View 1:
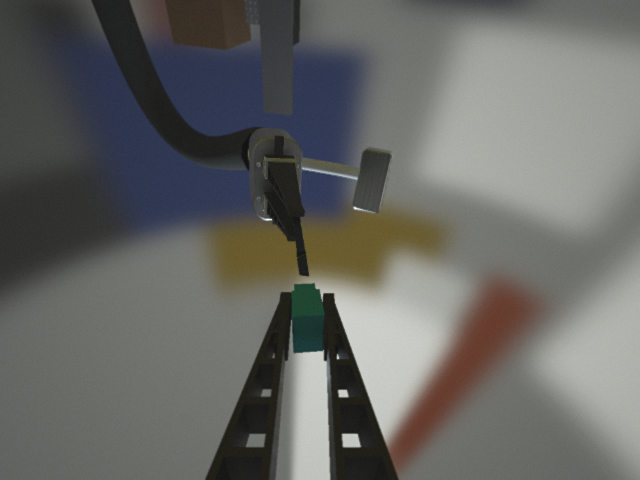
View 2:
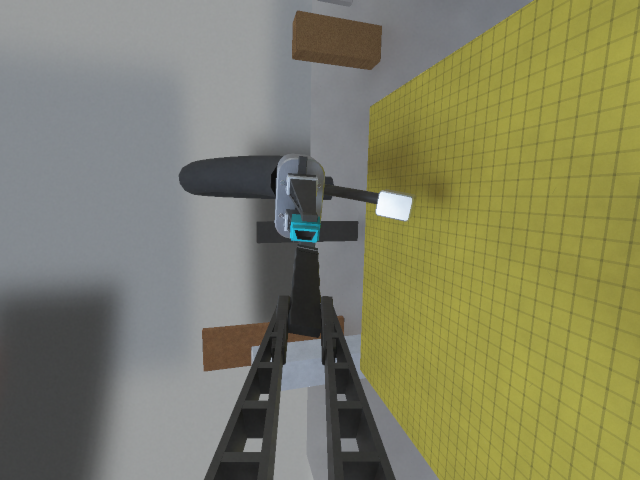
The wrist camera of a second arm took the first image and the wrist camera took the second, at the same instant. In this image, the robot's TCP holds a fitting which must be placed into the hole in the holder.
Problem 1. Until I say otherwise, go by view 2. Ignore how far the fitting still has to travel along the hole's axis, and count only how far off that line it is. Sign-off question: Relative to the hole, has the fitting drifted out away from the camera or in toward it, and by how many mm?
In toward the camera, 1 mm

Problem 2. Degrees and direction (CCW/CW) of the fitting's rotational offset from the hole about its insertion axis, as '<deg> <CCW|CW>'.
8 CW
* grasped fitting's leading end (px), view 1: (303, 268)
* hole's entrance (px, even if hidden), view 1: (304, 298)
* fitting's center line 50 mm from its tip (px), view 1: (298, 229)
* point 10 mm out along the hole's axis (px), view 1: (302, 286)
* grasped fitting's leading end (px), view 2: (306, 249)
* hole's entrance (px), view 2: (304, 235)
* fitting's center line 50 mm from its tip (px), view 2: (305, 296)
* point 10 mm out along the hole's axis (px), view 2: (304, 241)
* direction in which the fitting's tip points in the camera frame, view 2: [-0.03, -0.42, 0.91]
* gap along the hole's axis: 24 mm
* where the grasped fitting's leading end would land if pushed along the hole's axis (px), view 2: (307, 233)
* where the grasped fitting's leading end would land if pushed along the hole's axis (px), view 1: (306, 295)

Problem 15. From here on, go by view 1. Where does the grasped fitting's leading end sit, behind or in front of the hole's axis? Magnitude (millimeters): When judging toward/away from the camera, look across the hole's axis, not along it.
in front, 1 mm

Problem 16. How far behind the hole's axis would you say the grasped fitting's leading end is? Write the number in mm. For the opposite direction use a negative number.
-1
